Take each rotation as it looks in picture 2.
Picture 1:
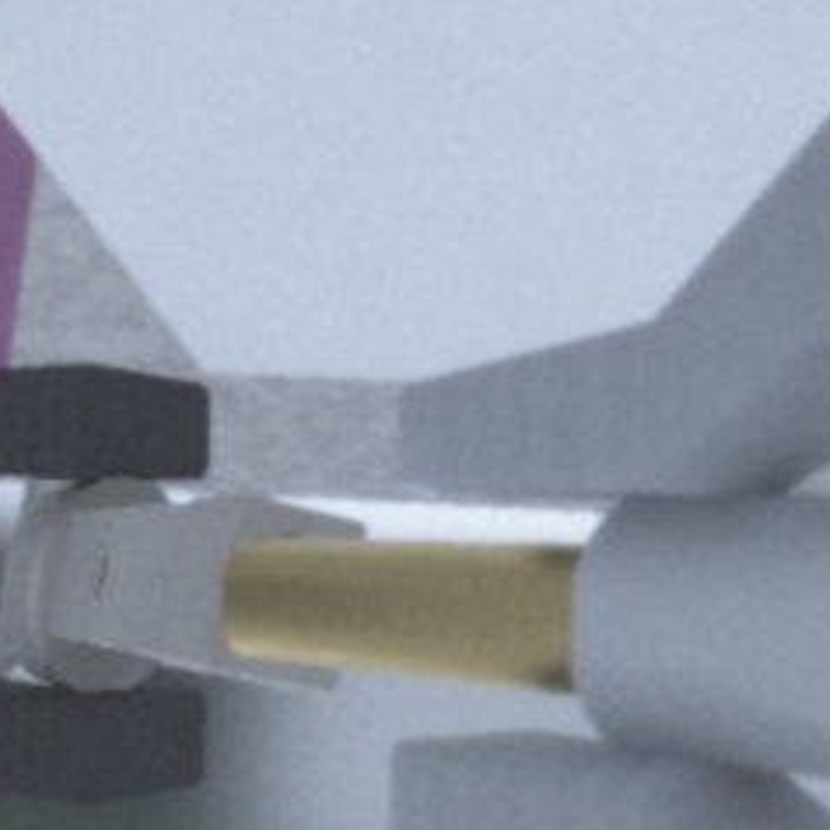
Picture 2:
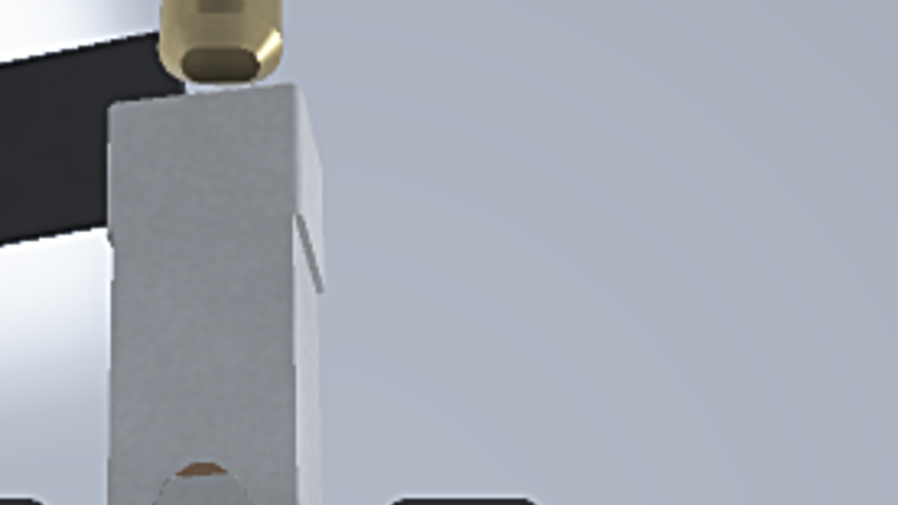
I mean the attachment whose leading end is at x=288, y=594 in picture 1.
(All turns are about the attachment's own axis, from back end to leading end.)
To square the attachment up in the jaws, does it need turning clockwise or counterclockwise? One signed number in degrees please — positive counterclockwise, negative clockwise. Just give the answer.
-11

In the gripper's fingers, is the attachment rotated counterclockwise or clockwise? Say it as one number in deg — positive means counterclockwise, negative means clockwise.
11
